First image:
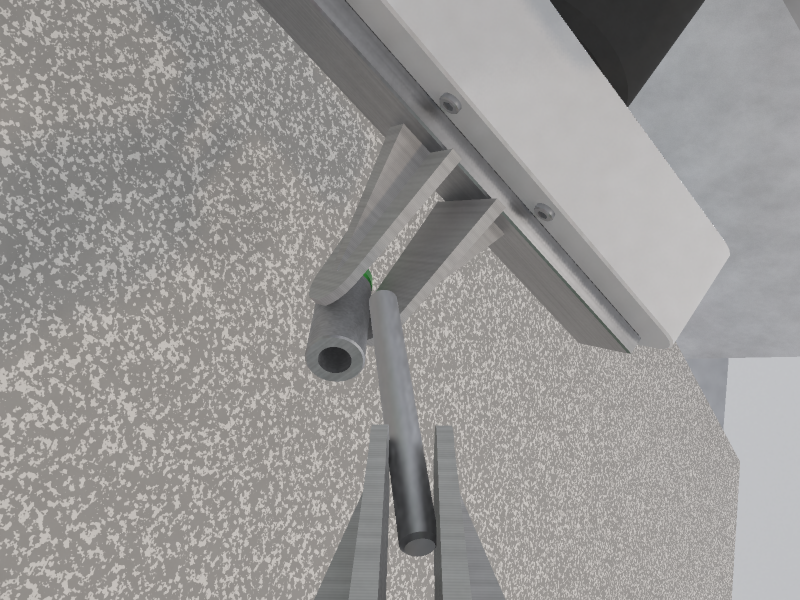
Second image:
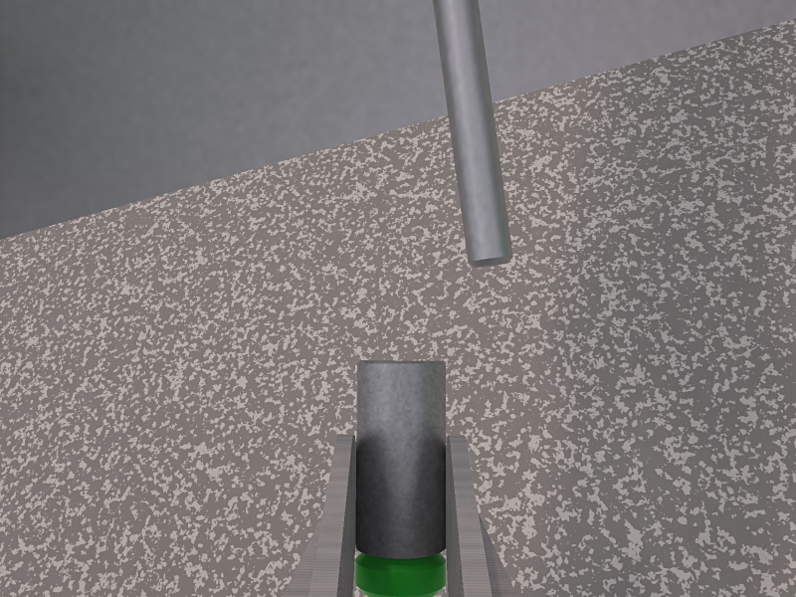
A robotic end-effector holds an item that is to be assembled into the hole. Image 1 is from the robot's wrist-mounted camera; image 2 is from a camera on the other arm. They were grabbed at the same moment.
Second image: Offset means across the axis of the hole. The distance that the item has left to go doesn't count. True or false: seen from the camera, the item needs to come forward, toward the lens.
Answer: False
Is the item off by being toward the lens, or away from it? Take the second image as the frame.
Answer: Toward the lens, 22.8 mm.
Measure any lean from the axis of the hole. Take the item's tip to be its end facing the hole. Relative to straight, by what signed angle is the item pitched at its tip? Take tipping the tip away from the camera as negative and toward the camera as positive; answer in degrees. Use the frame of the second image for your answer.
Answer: -4°
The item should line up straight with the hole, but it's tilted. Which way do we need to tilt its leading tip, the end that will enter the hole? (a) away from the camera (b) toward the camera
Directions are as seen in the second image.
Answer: b
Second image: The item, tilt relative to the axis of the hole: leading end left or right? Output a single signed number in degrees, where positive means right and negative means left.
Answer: 8
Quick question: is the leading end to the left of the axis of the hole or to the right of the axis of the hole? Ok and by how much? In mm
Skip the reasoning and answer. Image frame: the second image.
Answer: 11.3 mm right
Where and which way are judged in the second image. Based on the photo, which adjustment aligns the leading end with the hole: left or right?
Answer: left
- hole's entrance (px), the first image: (334, 360)
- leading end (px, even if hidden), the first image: (382, 299)
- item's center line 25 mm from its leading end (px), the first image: (397, 401)
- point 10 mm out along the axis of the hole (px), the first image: (329, 392)
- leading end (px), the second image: (491, 265)
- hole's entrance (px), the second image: (401, 360)
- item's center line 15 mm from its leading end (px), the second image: (473, 133)
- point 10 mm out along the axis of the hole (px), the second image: (401, 291)
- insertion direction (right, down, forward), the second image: [0.00, 1.00, -0.08]
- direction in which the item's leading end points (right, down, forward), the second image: [0.13, 0.99, -0.03]
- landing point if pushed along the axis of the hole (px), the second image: (491, 361)
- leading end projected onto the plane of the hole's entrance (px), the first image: (385, 267)
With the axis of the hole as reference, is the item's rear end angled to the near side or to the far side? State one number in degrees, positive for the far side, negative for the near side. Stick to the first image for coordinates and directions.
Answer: 3
